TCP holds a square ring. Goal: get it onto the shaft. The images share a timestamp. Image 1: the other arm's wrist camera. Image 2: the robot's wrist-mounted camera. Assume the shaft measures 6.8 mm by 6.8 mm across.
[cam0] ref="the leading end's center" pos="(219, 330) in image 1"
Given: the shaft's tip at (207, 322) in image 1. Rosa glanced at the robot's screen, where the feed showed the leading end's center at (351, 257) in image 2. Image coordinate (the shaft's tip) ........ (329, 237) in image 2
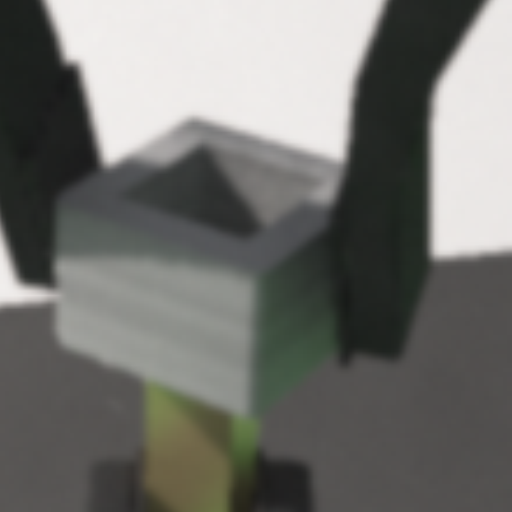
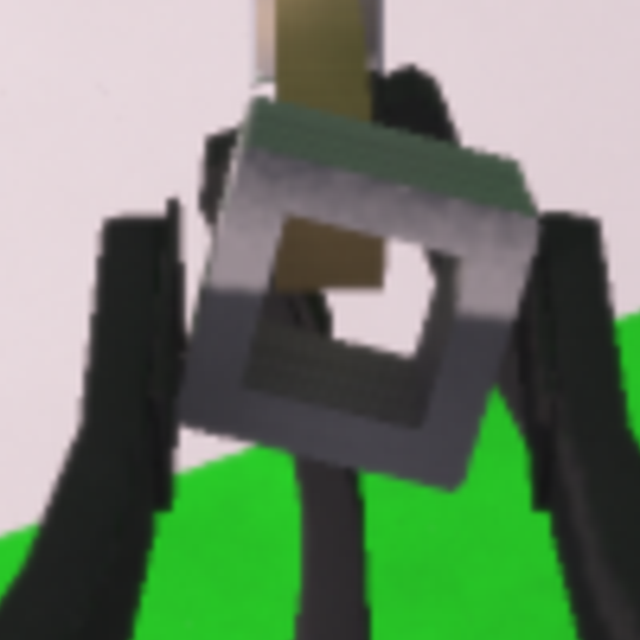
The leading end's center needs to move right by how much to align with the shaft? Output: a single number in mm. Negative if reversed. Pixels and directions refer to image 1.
-0.9

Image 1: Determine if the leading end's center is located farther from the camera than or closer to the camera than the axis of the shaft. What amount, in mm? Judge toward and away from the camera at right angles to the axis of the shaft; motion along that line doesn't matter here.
Closer, 1.5 mm

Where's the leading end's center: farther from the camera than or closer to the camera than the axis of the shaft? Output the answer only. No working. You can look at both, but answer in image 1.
Closer

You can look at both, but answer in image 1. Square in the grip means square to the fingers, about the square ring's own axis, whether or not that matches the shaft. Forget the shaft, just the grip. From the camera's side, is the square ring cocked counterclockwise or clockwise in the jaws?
clockwise

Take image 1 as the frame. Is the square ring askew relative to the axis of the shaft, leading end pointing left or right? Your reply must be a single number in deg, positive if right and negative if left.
0.8

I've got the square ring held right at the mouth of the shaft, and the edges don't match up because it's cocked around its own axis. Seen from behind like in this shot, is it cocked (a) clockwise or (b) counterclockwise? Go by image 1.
a

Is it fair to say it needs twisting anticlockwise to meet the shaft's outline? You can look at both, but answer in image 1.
Yes
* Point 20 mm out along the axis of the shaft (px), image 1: (218, 64)
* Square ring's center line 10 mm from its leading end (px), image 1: (223, 207)
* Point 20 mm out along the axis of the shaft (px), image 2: (336, 358)
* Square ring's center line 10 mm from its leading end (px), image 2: (354, 314)
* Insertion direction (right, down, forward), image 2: [-0.01, -0.28, 0.96]
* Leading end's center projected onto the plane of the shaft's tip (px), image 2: (351, 255)
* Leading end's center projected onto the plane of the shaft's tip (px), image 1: (219, 334)

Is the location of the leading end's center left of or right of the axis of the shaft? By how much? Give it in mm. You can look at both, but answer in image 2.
Right, 1.2 mm
